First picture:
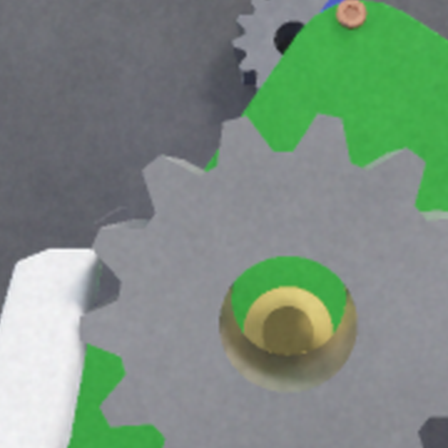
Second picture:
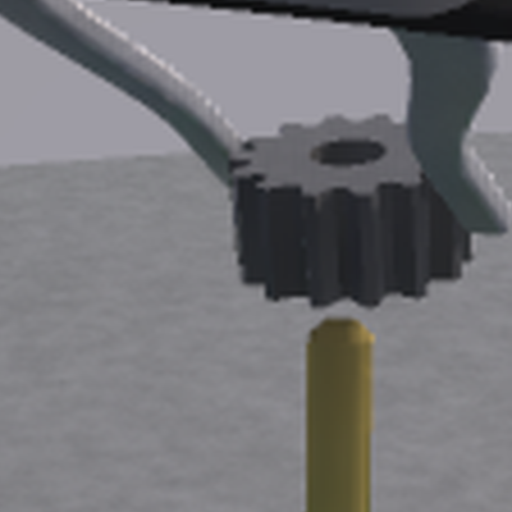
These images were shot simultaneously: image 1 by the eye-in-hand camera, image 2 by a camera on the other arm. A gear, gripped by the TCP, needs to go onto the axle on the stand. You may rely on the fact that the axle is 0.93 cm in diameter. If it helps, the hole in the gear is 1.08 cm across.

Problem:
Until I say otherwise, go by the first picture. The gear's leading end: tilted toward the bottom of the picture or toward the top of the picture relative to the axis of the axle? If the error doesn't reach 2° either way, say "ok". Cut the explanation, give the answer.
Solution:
up

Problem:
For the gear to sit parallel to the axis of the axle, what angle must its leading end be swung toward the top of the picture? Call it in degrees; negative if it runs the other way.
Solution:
-8

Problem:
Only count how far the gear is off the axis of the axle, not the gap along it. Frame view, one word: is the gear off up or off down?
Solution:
up

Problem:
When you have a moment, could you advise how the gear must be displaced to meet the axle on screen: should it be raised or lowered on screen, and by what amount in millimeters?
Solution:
Lowered, 3.2 mm
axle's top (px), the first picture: (287, 331)
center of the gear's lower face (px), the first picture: (288, 299)
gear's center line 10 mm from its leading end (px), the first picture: (288, 314)
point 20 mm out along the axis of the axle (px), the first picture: (287, 336)
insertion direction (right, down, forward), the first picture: [0.01, 0.12, 0.99]
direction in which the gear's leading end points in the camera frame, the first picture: [0.01, -0.02, 1.00]
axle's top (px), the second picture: (340, 322)
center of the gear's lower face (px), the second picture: (354, 261)
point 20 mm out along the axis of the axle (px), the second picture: (343, 183)
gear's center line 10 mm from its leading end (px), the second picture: (350, 194)
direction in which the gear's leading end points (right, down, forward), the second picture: [0.08, 0.91, 0.40]
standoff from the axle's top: 8.2 mm
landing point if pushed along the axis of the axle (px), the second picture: (353, 316)
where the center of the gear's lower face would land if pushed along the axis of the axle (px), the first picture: (288, 300)

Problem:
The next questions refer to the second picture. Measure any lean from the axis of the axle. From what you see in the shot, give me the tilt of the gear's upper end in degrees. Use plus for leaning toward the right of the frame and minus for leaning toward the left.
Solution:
-4°
